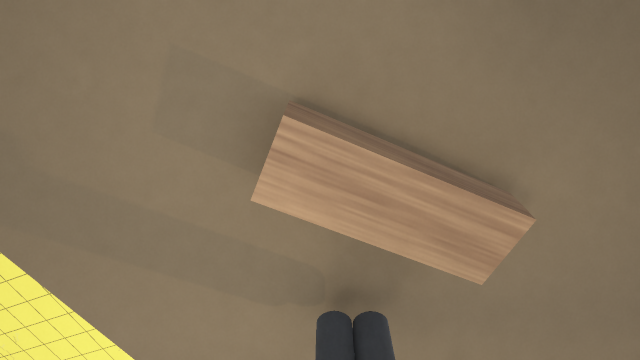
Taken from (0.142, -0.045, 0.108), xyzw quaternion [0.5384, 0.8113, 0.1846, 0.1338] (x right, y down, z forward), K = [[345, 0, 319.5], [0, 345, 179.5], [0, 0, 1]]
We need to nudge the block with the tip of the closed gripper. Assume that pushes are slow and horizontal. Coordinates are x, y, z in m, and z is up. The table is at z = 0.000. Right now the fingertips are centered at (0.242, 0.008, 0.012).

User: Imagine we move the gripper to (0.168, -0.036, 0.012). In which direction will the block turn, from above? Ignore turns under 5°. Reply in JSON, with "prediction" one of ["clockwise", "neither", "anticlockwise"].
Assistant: {"prediction": "clockwise"}

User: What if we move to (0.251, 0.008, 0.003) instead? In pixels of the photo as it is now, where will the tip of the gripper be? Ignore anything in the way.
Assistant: (341, 325)

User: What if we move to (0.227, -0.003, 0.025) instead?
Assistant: (344, 323)

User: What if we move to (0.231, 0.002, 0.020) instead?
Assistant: (351, 322)

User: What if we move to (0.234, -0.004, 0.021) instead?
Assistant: (330, 327)
